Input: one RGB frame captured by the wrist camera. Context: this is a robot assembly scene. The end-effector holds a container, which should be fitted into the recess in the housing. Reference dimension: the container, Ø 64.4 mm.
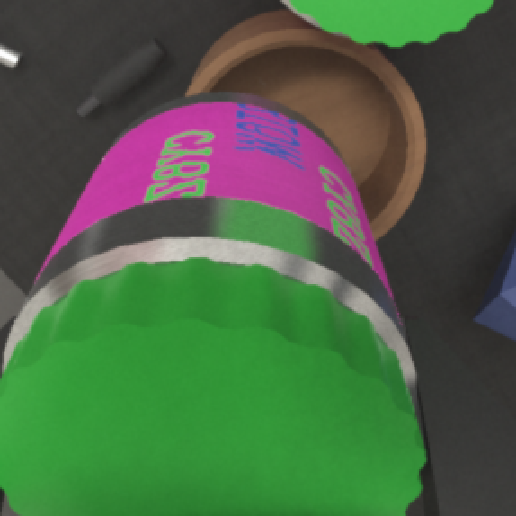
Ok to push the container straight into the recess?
Not yet. Shift the container 20.3 mm to the right and 1.2 mm toward the viewer. Then slide it straight in.
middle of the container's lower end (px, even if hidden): (224, 219)
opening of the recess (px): (300, 156)
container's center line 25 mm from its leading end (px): (218, 277)
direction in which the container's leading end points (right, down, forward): [0.00, -0.52, 0.85]
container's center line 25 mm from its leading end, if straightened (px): (217, 275)
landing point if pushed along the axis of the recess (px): (231, 160)
